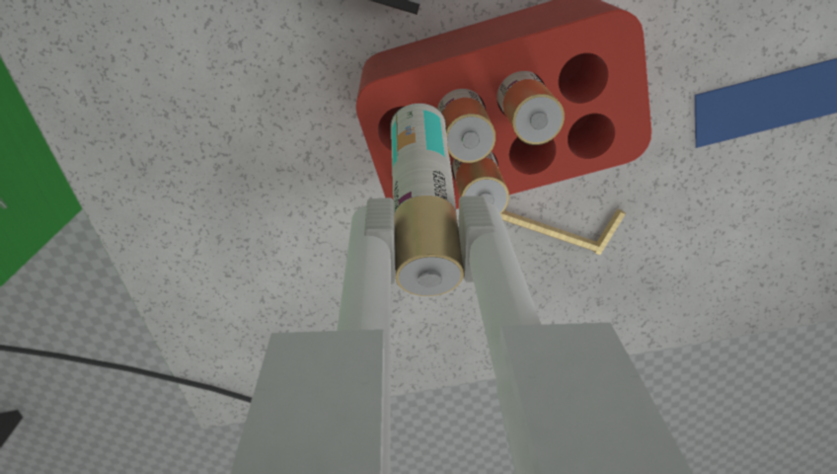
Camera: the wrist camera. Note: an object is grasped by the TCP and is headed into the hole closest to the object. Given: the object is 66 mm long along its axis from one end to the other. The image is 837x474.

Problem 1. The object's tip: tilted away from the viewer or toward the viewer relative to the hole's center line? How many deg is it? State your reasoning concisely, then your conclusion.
If it were straight, the object would be seen about 18° from end-on
It's seen about 37° from end-on
Its rear end leans 37 - 18 = 19° away from the viewer, so its tip points toward the viewer
Final answer: 19 degrees toward

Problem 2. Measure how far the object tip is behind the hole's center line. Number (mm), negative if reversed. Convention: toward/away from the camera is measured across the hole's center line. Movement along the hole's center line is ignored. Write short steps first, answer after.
Tip at (418, 125), hole at (402, 130)
Gap along the axis ≈ 38.0 mm
Pushed straight in, it lands at (414, 94)
Its miss has a component of 34.3 px toward the viewer
Scale that way ≈ 2.43 px/mm
Offset = 34.3 / 2.43 = 14.1 mm
Final answer: -14.1
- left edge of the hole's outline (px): (377, 132)
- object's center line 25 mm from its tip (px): (421, 175)
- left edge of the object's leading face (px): (391, 127)
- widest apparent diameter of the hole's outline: 49 px
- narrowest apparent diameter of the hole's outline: 47 px
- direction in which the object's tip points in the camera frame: [-0.05, -0.75, 0.66]
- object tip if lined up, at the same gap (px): (404, 165)
